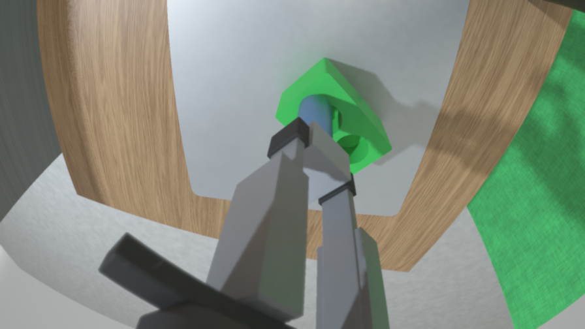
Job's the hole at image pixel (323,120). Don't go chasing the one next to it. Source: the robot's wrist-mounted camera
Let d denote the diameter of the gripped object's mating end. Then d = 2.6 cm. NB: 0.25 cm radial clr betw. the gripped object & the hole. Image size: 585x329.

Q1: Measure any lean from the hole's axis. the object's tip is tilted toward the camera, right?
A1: yes
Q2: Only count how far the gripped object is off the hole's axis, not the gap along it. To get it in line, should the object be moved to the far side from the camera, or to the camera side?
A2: To the far side from the camera, 13 mm.
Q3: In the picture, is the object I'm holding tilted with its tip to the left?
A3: No
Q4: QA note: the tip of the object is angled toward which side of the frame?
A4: Right
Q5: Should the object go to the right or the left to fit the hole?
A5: It should go to the right.
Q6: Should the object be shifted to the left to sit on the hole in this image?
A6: No
